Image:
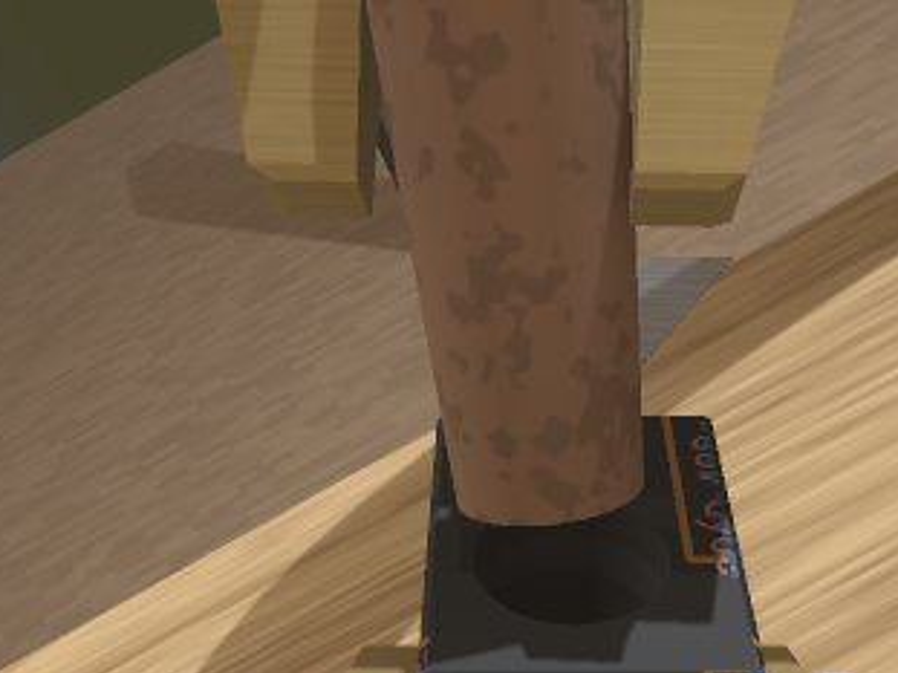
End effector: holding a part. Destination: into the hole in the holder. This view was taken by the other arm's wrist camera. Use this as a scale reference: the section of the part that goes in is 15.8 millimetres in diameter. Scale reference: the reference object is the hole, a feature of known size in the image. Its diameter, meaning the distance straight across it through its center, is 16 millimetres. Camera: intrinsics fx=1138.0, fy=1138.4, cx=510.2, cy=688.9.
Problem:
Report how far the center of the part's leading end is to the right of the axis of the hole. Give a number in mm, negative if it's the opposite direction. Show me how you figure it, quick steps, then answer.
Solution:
Leading end at (549, 490), hole at (570, 557)
Gap along the axis ≈ 6.3 mm
Pushed straight in, it lands at (547, 554)
Its miss has a component of 23.0 px to the left
Scale that way ≈ 12.37 px/mm
Offset = 23.0 / 12.37 = 1.9 mm
Answer: -1.9
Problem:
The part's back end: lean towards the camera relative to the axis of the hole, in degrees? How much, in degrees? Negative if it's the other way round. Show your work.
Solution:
If it were straight, the part would be seen about 54° from end-on
It's seen about 70° from end-on
Its back end leans 70 - 54 = 16° further from the camera, so its leading end points nearer to the camera
Answer: -16
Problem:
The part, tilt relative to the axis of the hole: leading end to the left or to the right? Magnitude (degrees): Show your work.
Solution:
Leading end at (549, 490)
30 mm back along its center line: (501, 45)
If it were straight, that would be at (562, 66)
The difference has a component of 66.2 px to the left
At about 16.37 px/mm, that's 66.2 / 16.37 = 4.0 mm
Its back end leans asin(4.0 / 30) = 8° that way, so its leading end points to the right
Answer: 8 degrees right
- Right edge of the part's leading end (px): (643, 481)
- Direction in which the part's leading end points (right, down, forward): [0.12, 0.86, 0.49]
